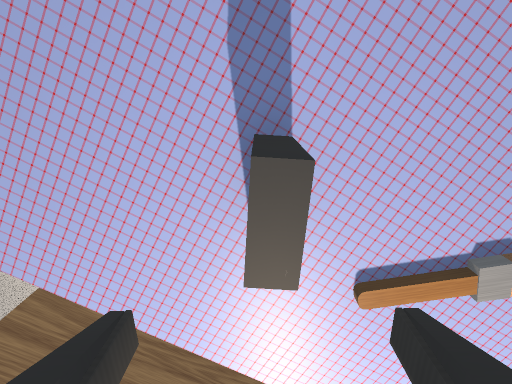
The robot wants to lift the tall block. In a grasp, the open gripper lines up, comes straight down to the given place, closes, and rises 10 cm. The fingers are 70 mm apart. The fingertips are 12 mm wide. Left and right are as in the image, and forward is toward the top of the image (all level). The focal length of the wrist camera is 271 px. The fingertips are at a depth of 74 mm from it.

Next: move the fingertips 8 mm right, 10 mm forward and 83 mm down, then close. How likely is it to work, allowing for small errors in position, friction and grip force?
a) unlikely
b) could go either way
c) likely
c

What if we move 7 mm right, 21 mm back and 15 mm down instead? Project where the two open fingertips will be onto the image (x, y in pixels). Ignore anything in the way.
(180, 341) and (381, 339)

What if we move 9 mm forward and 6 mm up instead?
(120, 317) and (409, 314)
